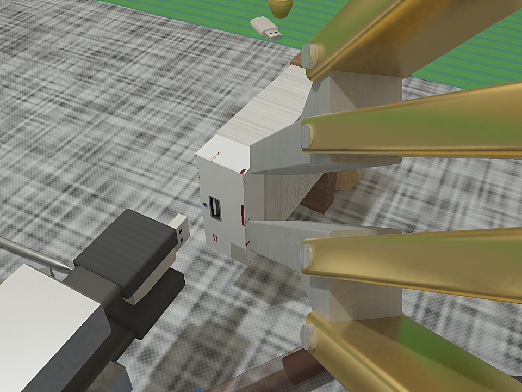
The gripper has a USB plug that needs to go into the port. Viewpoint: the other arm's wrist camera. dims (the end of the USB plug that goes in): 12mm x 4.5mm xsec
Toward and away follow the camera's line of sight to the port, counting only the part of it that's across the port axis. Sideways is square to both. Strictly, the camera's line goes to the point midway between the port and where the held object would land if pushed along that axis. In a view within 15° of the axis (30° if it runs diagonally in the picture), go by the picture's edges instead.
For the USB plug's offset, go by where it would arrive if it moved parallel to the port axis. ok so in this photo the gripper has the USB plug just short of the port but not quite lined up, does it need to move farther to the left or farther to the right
farther to the right
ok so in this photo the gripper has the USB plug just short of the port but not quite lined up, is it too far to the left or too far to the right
too far to the left
